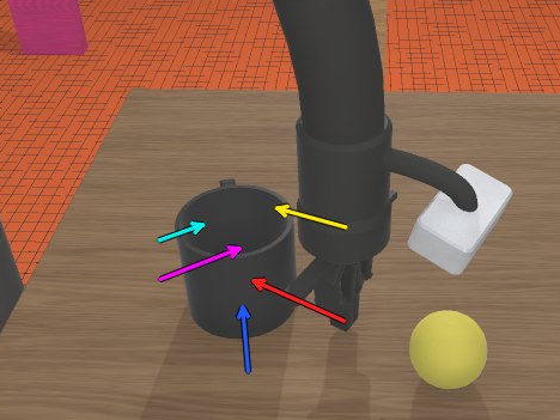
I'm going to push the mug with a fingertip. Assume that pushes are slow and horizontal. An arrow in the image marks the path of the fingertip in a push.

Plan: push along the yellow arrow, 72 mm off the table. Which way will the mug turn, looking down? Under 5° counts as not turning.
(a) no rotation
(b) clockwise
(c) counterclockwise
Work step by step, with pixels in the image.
The push goes from (345, 227) to (277, 208).
In the image, it goes mostly left.
The center of mass is at (239, 262). Projected to the push's height, it's at (234, 220).
The push's line passes above the center of mass.
Pushing left, above the center of mass, turns it counterclockwise.
Answer: c
